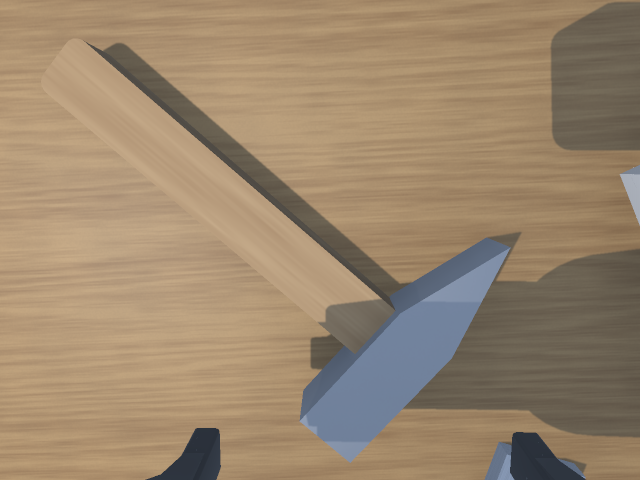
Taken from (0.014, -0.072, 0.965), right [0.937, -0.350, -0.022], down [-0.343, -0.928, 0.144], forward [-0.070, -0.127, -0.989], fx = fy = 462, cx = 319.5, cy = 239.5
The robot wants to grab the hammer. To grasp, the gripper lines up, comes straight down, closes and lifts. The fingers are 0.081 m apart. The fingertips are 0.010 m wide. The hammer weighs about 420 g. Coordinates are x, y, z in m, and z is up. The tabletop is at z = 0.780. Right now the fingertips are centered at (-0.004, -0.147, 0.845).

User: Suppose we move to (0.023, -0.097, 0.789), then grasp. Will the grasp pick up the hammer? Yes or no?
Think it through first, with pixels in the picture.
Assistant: Open fingertips: (269, 226) and (481, 227)
Their height above the table: 0.009 m
Way in: a finger hits the hammer at (506, 249).
Answer: No
